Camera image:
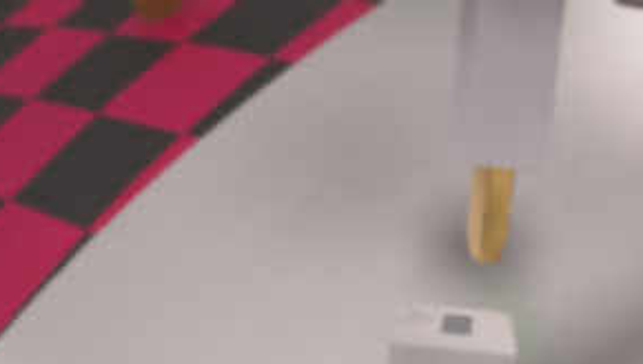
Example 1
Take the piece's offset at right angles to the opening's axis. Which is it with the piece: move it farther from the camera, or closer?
Move it closer to the camera, 2.7 mm.
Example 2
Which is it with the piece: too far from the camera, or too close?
Too far from the camera, 2.7 mm.
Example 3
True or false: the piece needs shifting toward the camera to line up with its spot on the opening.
True
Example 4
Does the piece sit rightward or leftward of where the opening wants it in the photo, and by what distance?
Rightward, 2.1 mm
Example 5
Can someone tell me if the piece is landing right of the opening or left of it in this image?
It's landing right of it.
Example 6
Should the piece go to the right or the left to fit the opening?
It should go to the left.
